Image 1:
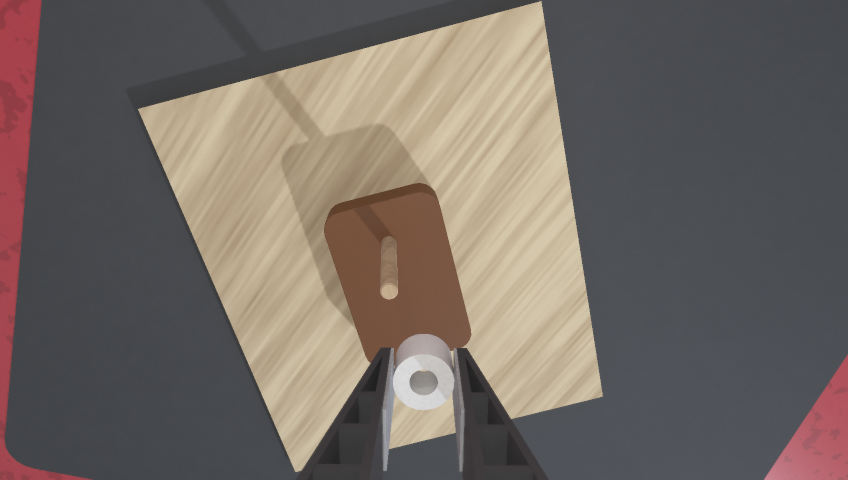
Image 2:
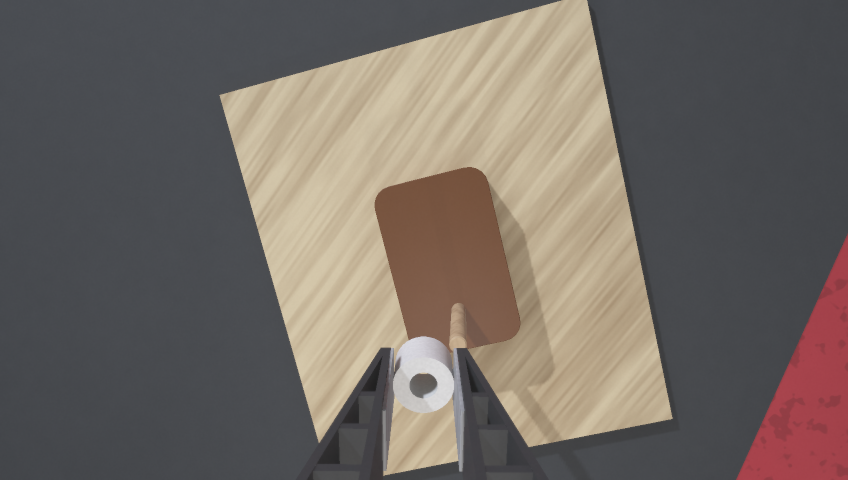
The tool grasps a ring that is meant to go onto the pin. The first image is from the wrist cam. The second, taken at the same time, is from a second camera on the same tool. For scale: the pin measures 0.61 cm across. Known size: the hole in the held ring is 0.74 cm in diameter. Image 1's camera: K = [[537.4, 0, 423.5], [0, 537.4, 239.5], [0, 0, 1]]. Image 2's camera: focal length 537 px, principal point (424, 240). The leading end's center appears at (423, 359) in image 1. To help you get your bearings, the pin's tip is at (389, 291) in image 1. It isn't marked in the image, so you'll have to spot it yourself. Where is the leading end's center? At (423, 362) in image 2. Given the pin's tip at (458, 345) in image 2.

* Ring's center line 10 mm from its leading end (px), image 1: (423, 376)
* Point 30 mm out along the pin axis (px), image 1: (389, 338)
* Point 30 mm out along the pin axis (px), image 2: (457, 379)
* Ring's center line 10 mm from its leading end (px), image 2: (423, 379)
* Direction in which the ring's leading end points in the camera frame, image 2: [0.00, -0.24, 0.97]
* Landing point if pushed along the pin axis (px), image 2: (430, 328)
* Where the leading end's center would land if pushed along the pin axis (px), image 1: (417, 306)

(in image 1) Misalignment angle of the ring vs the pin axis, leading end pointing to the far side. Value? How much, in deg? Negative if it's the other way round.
7

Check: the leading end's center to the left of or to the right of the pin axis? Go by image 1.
Right

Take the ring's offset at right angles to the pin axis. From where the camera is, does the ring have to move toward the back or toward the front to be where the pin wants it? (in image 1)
front

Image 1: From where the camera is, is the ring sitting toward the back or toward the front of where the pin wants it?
back

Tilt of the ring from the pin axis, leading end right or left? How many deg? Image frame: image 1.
Right, 3°
